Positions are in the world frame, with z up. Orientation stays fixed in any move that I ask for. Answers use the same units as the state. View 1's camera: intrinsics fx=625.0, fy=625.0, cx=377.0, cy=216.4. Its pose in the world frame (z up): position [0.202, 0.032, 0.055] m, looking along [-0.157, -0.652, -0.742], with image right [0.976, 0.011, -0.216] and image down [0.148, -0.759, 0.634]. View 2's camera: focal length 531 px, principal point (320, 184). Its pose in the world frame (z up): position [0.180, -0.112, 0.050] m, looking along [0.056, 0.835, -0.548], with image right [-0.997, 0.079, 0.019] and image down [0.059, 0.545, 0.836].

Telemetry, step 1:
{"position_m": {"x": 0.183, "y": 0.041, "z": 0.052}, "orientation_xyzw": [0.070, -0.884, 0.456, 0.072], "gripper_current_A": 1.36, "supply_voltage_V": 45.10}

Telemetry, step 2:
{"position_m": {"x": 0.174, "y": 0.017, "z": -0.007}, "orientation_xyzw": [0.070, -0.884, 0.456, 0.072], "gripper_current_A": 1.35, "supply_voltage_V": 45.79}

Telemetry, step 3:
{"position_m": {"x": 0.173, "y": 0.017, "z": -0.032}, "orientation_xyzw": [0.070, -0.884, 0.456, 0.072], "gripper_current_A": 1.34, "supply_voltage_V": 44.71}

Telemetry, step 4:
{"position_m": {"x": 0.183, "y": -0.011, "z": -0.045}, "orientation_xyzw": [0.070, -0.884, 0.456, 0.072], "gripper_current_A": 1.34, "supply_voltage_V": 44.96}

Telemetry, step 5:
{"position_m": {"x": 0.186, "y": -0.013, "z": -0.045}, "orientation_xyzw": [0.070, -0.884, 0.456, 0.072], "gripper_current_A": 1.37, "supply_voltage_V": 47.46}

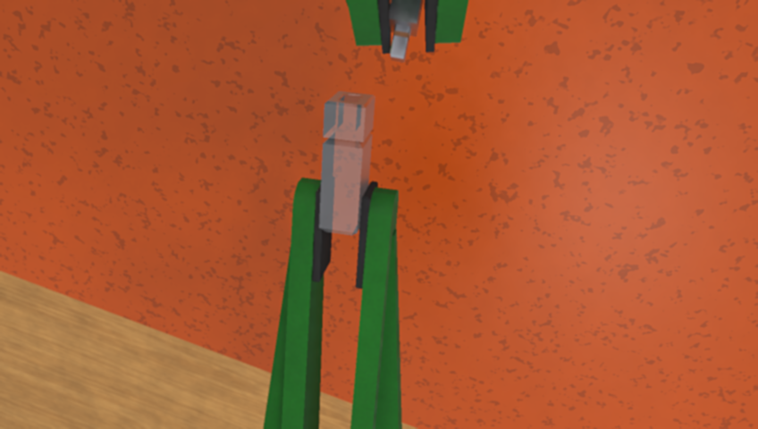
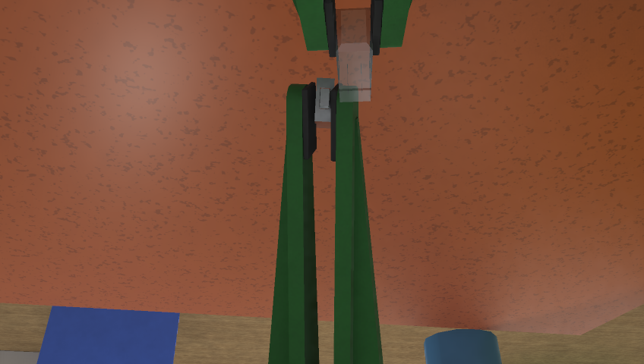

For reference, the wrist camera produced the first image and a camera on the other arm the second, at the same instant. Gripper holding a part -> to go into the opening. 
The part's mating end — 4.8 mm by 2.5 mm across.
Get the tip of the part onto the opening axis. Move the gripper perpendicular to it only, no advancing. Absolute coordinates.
{"x": 0.179, "y": -0.013, "z": -0.045}
